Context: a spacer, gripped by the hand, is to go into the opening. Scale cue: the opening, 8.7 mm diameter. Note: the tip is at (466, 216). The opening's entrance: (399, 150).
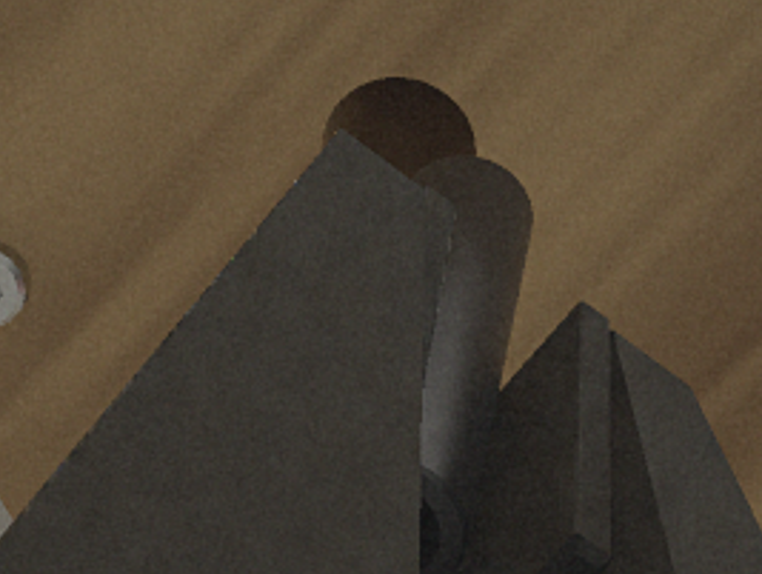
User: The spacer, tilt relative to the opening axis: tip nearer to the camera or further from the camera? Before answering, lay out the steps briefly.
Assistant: Tip at (466, 216)
10 mm back along its center line: (438, 315)
If it were straight, that would be at (445, 297)
The difference has a component of 19.9 px further from the camera
At about 19.92 px/mm, that's 19.9 / 19.92 = 1.0 mm
Its tail end leans asin(1.0 / 10) = 6° that way, so its tip points nearer to the camera
Answer: Nearer
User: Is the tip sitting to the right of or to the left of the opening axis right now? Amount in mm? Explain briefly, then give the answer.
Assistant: Tip at (466, 216), opening at (399, 150)
Gap along the axis ≈ 10.0 mm
Pushed straight in, it lands at (483, 149)
Its miss has a component of 80.1 px to the right
Scale that way ≈ 17.87 px/mm
Offset = 80.1 / 17.87 = 4.5 mm
Answer: Right, 4.5 mm
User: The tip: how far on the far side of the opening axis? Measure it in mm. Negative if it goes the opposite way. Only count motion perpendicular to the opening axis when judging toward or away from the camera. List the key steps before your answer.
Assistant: Tip at (466, 216), opening at (399, 150)
Gap along the axis ≈ 10.0 mm
Pushed straight in, it lands at (483, 149)
Its miss has a component of 25.7 px nearer to the camera
Scale that way ≈ 16.74 px/mm
Offset = 25.7 / 16.74 = 1.5 mm
Answer: -1.5
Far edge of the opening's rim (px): (377, 218)
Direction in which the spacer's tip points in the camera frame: [0.03, -0.35, 0.94]
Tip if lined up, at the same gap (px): (373, 217)
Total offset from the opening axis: 4.7 mm
